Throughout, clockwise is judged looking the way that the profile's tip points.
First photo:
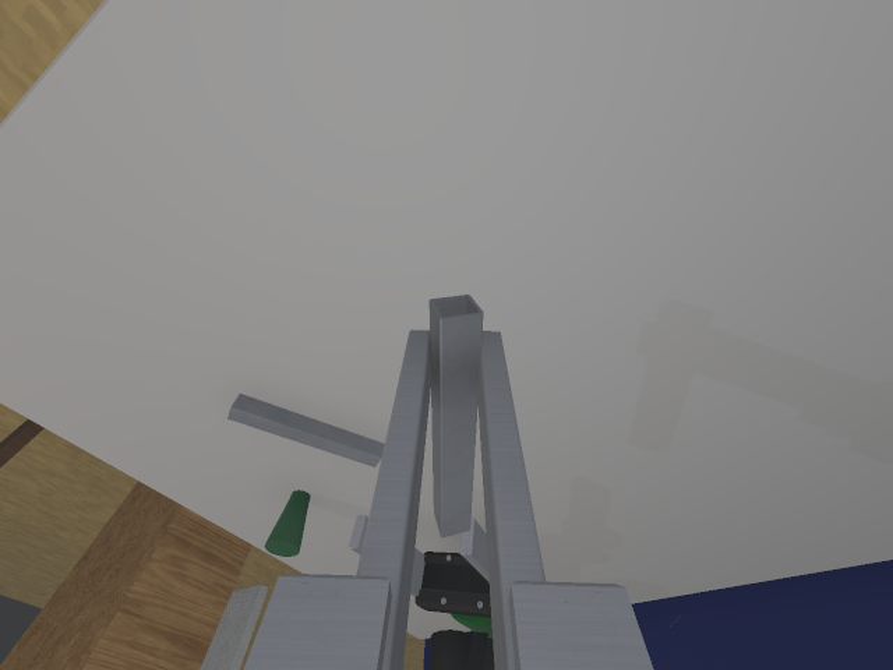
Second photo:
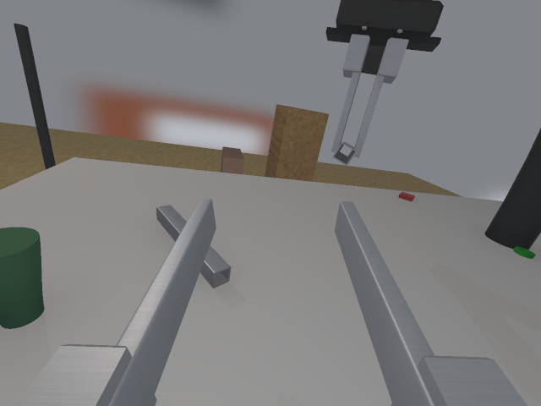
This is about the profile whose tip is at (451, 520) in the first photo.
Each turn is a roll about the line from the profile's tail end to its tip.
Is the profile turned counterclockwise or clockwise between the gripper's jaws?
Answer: counterclockwise
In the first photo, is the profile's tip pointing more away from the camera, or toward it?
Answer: away
